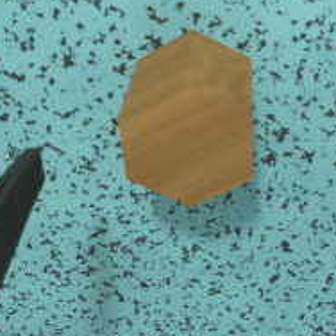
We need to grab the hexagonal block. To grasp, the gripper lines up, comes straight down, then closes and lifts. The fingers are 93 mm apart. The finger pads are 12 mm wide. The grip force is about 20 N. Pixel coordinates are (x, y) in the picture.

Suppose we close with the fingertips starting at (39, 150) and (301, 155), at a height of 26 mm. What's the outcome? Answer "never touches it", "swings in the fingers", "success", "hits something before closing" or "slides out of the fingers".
success
